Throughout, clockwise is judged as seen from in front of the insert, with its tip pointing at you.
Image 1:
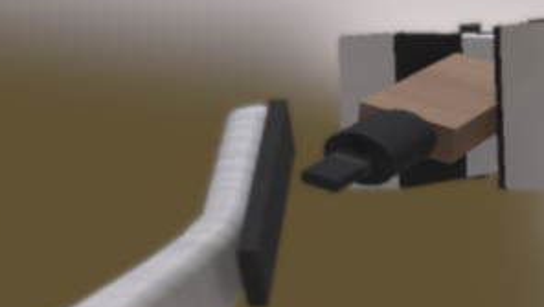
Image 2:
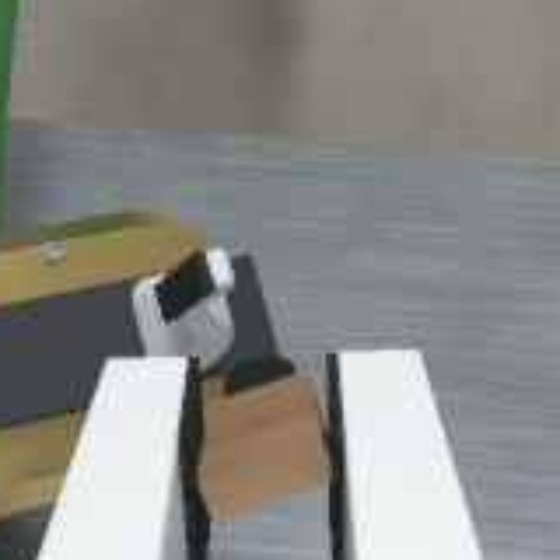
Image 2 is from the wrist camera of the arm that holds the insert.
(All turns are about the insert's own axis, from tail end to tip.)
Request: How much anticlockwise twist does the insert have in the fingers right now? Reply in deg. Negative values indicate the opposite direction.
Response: -17
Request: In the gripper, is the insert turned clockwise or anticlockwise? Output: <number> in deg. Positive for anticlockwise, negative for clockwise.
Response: -17
